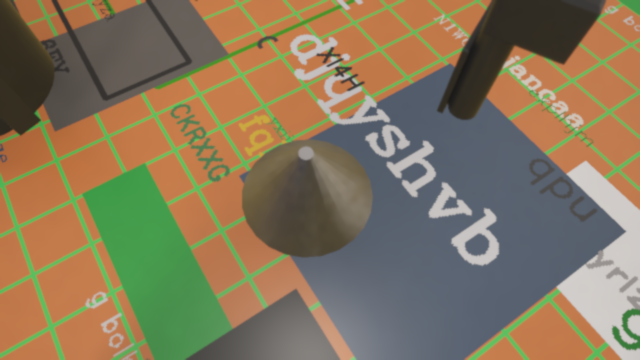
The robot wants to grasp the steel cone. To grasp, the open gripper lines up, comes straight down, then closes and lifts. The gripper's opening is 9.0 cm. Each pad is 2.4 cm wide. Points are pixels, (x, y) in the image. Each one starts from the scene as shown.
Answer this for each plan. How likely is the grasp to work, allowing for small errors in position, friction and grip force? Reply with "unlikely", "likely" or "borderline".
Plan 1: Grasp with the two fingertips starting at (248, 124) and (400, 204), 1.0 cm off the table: unlikely
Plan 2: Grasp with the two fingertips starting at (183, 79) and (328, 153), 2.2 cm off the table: unlikely
